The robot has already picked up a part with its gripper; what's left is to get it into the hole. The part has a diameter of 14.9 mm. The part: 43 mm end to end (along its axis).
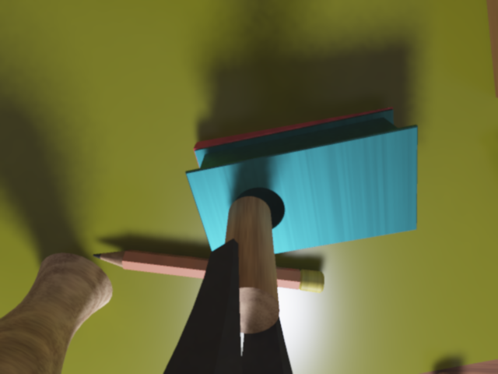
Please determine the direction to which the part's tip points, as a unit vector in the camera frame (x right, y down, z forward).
[0.01, -0.45, 0.89]
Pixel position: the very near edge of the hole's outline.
[258, 187]
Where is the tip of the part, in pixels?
[249, 215]
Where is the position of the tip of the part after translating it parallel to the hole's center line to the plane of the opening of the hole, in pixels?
[249, 214]
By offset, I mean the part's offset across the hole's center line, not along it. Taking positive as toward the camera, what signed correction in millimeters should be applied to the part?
+1.6 mm
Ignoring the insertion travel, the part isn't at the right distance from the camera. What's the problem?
It's too far from the camera.
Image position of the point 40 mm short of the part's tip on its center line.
[248, 302]
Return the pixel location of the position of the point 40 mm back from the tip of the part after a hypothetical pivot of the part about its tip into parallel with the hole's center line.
[248, 302]
